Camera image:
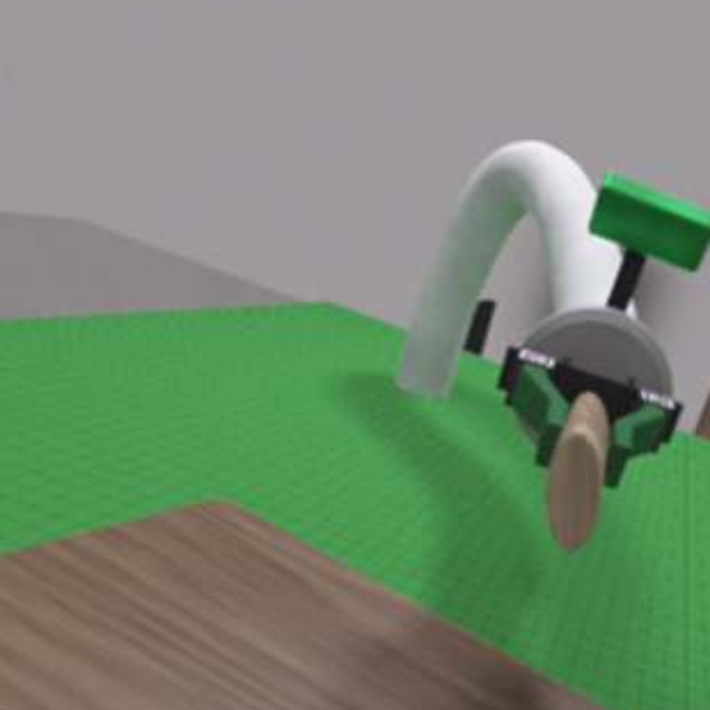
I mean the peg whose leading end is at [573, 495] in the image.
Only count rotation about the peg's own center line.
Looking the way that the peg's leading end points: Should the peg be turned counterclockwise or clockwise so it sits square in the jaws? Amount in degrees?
counterclockwise, 14°
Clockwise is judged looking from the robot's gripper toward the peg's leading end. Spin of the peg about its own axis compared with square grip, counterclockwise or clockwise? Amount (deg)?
clockwise, 14°
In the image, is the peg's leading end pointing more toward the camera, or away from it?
toward
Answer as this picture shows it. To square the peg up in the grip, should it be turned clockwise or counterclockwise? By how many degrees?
clockwise, 14°
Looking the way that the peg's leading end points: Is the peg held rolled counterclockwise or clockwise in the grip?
clockwise
